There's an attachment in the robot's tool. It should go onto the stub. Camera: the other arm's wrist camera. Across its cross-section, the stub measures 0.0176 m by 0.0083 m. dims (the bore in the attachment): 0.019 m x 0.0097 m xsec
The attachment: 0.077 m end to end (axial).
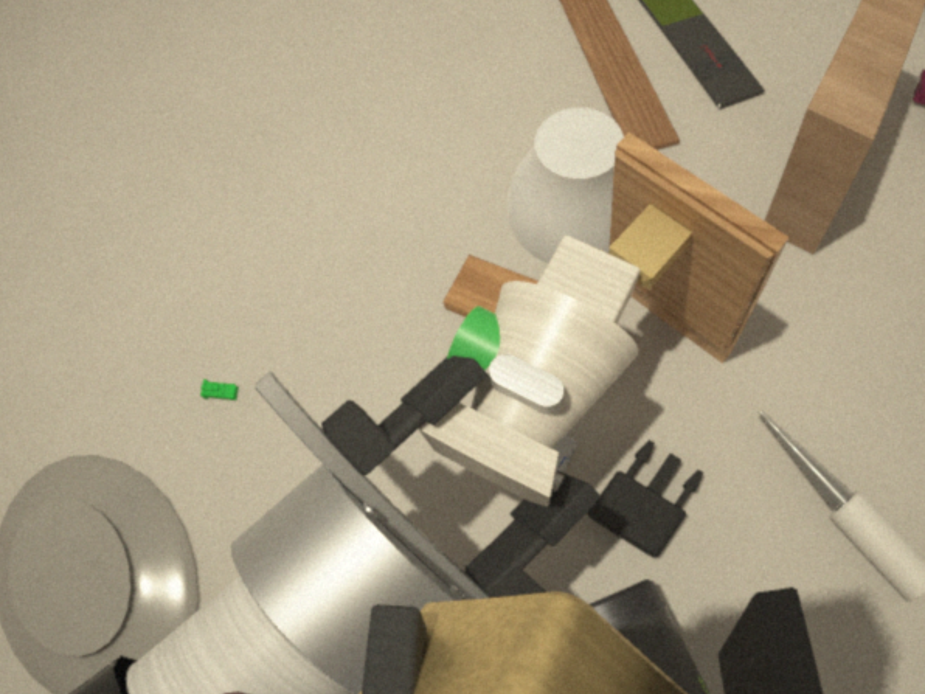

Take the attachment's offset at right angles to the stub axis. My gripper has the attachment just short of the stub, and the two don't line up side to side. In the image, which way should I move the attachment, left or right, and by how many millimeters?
Right, 8.3 mm
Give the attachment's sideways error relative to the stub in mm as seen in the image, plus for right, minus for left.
-8.3 mm
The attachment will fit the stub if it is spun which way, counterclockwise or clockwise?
counterclockwise
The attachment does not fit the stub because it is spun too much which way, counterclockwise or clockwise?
clockwise
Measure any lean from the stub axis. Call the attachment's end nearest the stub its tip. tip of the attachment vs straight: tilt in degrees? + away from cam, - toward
+4°
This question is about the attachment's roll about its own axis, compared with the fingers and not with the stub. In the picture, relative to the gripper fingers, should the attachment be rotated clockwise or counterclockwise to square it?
It should be rotated clockwise.
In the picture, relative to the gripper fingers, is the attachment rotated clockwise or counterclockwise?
It's rotated counterclockwise.
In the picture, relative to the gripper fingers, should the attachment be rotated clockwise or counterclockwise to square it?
It should be rotated clockwise.
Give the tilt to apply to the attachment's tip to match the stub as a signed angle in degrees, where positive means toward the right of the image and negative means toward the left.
+14°
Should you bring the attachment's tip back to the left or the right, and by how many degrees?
The right, 14°
